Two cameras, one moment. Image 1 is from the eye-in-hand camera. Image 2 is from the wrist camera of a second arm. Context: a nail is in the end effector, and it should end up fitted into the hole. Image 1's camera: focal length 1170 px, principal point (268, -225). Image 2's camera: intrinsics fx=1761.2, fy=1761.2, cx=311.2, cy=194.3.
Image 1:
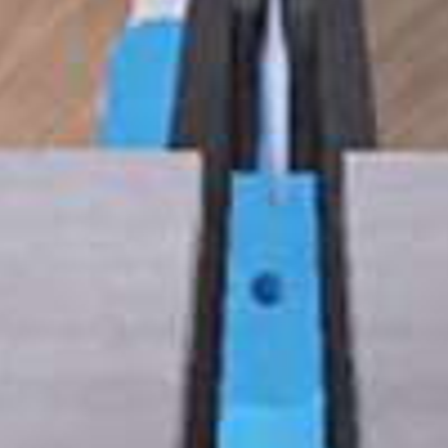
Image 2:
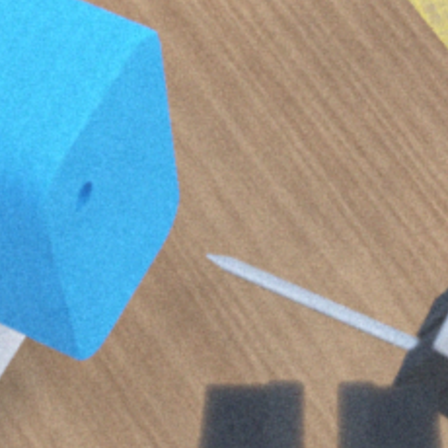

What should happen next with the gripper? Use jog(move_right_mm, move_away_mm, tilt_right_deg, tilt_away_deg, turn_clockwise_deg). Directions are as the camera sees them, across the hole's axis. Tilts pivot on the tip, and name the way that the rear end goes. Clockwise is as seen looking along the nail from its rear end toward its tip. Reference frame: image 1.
jog(-0.9, 0.4, 0, 0, 0)
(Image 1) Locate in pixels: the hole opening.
(267, 288)
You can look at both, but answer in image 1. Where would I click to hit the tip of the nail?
(274, 210)
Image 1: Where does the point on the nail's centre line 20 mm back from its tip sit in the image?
(274, 121)
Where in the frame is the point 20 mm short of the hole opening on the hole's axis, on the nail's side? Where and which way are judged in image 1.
(267, 214)
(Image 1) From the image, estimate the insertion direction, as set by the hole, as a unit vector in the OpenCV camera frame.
[0.00, 0.75, 0.66]
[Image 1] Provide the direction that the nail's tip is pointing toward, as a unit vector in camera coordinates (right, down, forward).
[0.00, 0.75, 0.66]
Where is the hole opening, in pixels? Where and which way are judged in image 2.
(83, 196)
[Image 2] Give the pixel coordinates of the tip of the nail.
(206, 255)
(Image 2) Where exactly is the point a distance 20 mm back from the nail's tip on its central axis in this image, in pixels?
(327, 307)
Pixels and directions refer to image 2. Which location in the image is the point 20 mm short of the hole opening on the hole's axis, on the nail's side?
(199, 247)
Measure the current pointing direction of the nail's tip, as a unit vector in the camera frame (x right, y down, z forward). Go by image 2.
[-0.90, -0.38, 0.22]
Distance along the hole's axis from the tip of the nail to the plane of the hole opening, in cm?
2.17 cm
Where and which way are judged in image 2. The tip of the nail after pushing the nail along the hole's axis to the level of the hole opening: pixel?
(80, 199)
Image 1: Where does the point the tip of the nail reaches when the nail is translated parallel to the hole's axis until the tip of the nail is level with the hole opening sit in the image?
(273, 291)
